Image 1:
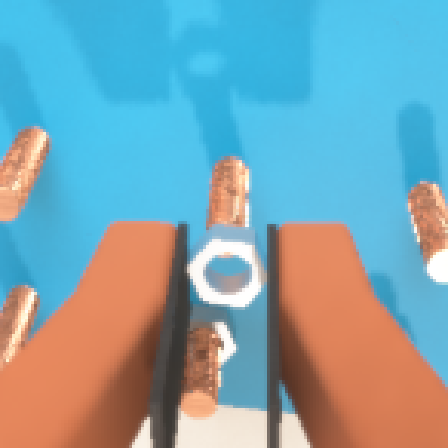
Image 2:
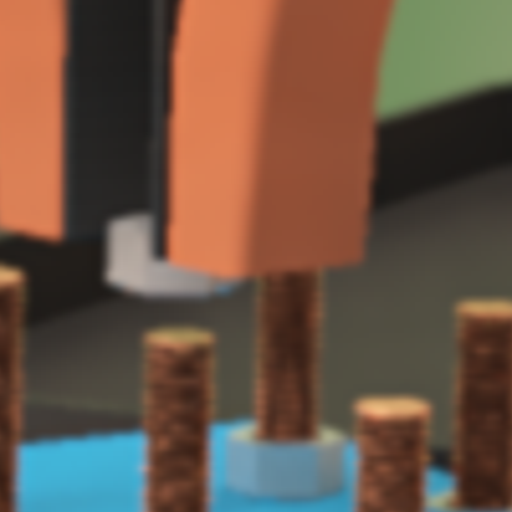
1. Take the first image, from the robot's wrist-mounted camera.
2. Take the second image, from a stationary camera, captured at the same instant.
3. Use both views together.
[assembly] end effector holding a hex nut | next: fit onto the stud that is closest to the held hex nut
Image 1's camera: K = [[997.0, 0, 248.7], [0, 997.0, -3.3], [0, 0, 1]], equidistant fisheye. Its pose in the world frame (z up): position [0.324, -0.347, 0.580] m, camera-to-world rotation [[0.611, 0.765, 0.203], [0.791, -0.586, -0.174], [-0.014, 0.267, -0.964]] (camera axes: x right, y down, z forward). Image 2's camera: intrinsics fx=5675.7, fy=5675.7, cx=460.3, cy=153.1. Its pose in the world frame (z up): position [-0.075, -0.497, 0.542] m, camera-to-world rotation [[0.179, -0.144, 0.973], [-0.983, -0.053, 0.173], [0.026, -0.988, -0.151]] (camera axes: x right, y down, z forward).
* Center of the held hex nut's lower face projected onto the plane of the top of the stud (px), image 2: [174, 334]
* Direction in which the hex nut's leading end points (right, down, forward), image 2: [-0.02, 0.99, 0.15]
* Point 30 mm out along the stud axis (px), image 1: [215, 365]
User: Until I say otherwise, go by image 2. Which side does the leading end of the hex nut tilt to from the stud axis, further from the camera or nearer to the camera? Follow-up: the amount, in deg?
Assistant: 0°
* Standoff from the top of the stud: 4.2 mm
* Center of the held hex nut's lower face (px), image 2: [175, 284]
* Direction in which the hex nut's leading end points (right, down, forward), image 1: [0.01, -0.26, 0.96]
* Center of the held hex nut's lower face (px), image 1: [229, 255]
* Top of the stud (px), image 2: [179, 336]
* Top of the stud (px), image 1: [225, 239]
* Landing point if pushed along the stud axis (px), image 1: [230, 240]
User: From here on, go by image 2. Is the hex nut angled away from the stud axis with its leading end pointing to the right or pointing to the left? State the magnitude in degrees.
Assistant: 0°
